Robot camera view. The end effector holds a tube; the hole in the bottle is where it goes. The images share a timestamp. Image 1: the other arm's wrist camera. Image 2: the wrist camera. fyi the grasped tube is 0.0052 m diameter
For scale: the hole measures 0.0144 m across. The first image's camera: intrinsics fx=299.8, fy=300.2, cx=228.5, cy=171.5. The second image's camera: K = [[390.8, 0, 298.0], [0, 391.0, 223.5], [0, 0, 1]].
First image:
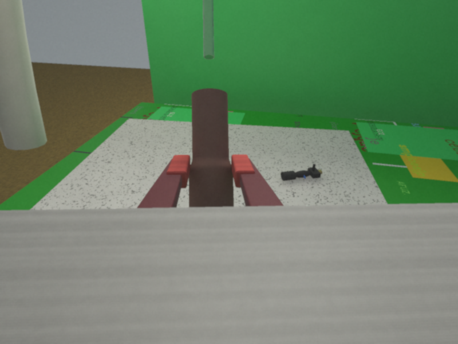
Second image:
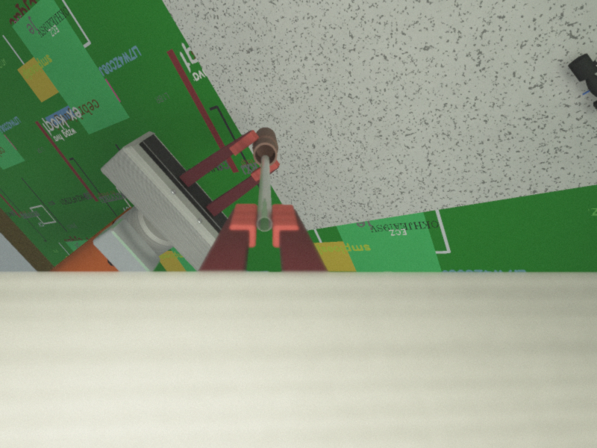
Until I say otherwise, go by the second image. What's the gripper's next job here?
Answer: It's lined up and straight, so push it straight in.
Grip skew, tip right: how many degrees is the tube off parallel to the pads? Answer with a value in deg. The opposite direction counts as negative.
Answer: 0.0
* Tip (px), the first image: (209, 57)
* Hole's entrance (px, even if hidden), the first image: (209, 95)
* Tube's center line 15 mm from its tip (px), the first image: (208, 28)
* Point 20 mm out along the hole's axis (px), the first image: (209, 55)
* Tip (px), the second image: (265, 159)
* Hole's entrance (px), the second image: (265, 154)
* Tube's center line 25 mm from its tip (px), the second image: (265, 165)
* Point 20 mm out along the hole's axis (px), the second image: (265, 159)
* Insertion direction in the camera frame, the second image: [-0.08, -0.31, 0.95]
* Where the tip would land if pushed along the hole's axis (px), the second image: (265, 154)
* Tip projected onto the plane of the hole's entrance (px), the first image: (209, 95)
